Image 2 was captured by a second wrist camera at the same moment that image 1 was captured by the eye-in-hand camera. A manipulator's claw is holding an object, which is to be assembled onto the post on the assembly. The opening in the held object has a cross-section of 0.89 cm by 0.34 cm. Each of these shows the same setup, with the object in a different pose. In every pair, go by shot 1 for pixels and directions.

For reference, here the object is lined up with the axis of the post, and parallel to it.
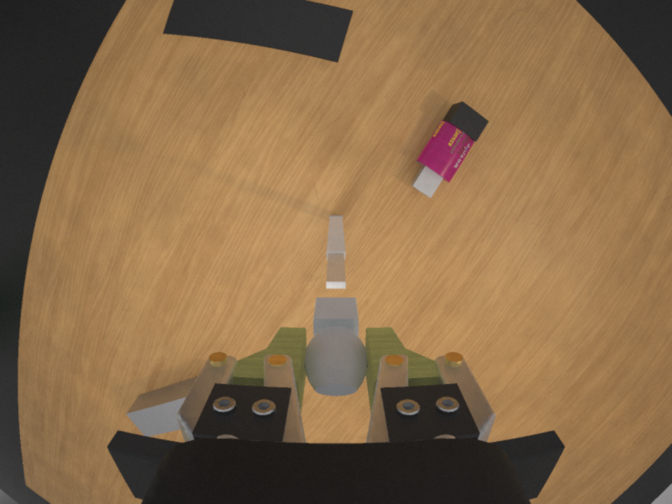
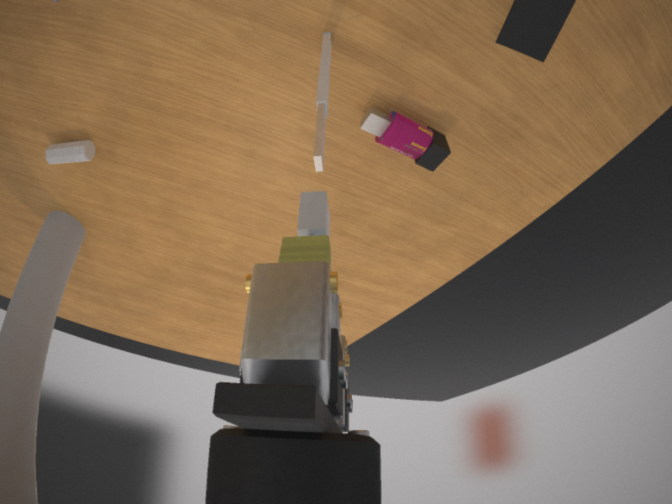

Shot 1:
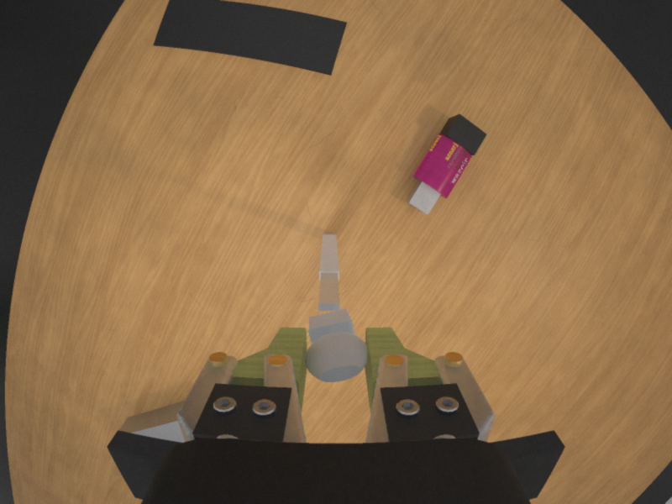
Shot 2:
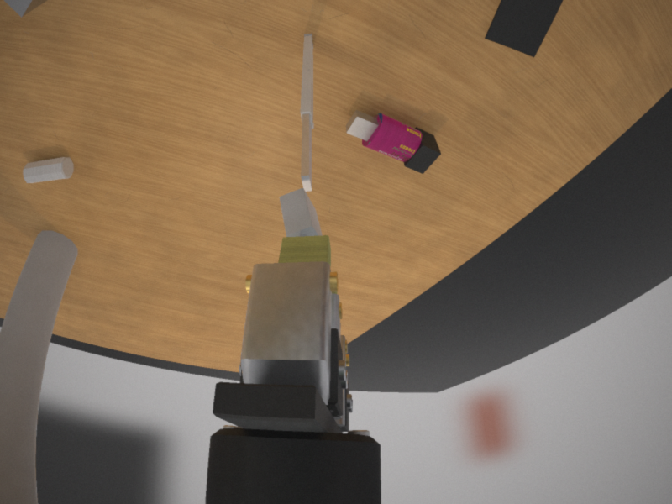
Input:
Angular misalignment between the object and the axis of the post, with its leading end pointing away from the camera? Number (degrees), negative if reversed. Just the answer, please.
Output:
10

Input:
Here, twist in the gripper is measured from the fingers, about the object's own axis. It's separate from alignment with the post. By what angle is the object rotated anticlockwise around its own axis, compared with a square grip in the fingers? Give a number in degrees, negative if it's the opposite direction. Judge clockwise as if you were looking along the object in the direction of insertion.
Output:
12

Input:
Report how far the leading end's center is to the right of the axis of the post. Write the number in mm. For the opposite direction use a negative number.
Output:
0.4
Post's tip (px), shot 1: (329,307)
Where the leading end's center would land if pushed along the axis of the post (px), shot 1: (330,314)
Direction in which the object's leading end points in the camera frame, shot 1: [-0.07, -0.06, 1.00]
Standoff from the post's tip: 9.7 mm
